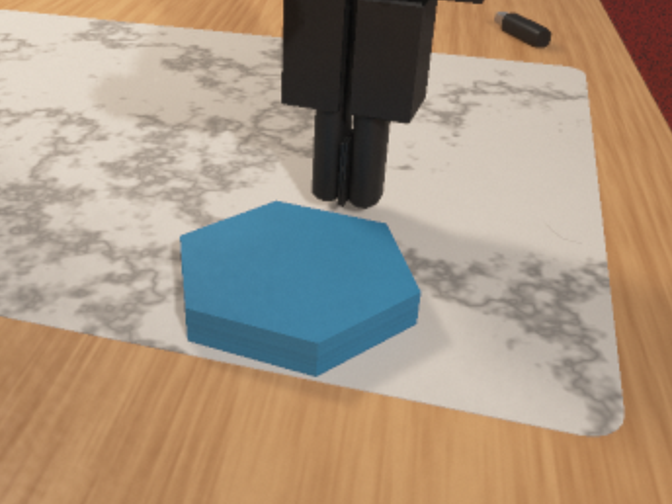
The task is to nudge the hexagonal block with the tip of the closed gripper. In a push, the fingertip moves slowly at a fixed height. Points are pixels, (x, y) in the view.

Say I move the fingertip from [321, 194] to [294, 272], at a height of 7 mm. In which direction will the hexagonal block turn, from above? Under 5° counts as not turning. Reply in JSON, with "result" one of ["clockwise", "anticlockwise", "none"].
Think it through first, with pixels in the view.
In the view, it goes mostly down.
The center of mass is at [293, 278].
The push's line passes through the center of mass.
Pushing down, through the center of mass, slides it with almost no turn.
Answer: {"result": "none"}
